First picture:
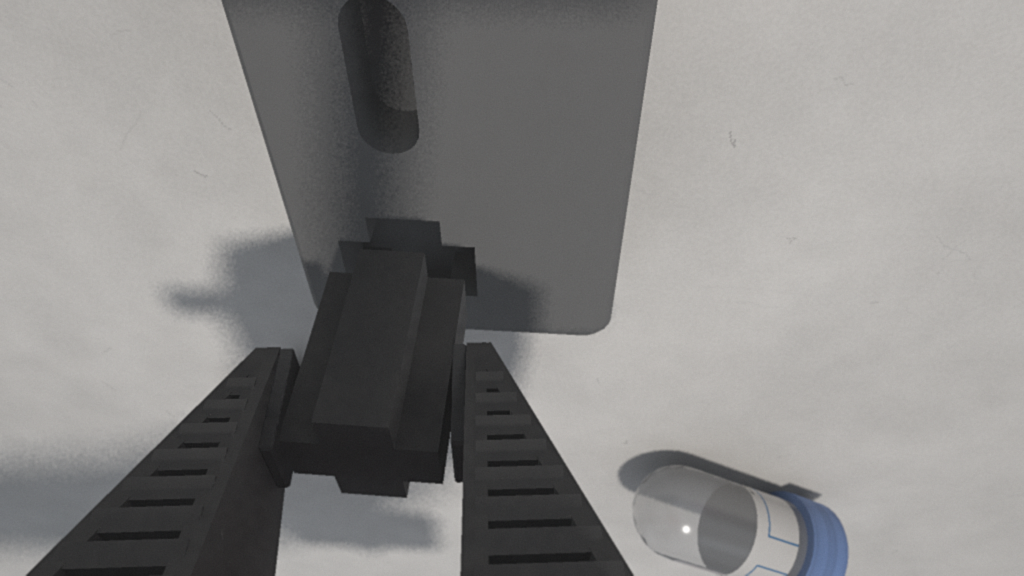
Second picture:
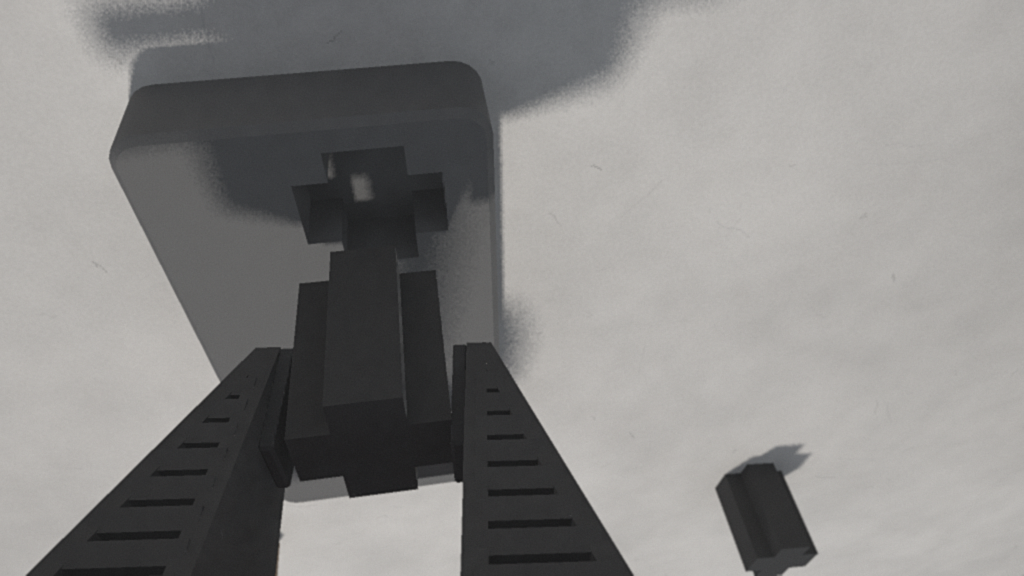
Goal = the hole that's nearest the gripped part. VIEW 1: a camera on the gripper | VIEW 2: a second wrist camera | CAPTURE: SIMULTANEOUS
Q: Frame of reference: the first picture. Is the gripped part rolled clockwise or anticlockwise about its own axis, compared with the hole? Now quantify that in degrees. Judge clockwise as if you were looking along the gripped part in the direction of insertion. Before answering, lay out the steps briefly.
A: Across its leading end, its midline runs from [335, 291] to [465, 299]
Matched to the hole, that would run from [335, 291] to [465, 298]
So it's rolled about 1° clockwise
So: 1° clockwise
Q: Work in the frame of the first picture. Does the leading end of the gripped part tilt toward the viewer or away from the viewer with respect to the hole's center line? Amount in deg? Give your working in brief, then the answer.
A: If it were straight, the gripped part would be seen about 49° from end-on
It's seen about 53° from end-on
Its rear end leans 53 - 49 = 4° away from the viewer, so its leading end points toward the viewer
So: 4° toward
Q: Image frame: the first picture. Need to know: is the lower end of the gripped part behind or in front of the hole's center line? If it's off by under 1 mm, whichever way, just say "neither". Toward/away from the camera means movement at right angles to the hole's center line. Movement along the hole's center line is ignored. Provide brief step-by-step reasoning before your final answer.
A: The first picture: leading end at [400, 295], hole at [409, 269]
The second picture: leading end at [372, 298], hole at [373, 209]
Let g be the gap along the axis, d the offset away from the first picture's camera, and s the offset to the right in the first picture
s ≈ -0.6 mm
In the first picture it looks 5.2 mm out along the axis: 0.73 g + 0.68 d = 5.2
In the second picture it looks 16.9 mm out along the axis: 0.64 g - 0.76 d - 0.11 s = 16.9
Solving: g = 15.6 mm, d = -9.1 mm
So: In front
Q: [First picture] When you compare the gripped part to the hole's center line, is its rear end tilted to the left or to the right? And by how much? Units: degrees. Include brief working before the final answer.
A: Leading end at [400, 295]
30 mm back along its center line: [368, 438]
If it were straight, that would be at [367, 432]
The difference has a component of 2.6 px to the right
At about 6.25 px/mm, that's 2.6 / 6.25 = 0.4 mm
Its rear end leans asin(0.4 / 30) = 1° that way, so its leading end points to the left
So: 1° right
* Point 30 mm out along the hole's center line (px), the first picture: [382, 385]
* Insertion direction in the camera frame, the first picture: [0.07, -0.73, 0.68]
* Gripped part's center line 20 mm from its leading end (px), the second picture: [373, 380]
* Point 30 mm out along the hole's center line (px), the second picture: [376, 325]
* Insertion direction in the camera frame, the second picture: [-0.15, -0.72, 0.68]
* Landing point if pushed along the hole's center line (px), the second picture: [371, 243]
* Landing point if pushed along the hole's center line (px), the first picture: [413, 239]
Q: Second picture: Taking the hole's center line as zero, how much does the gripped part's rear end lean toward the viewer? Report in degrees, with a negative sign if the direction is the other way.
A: +3
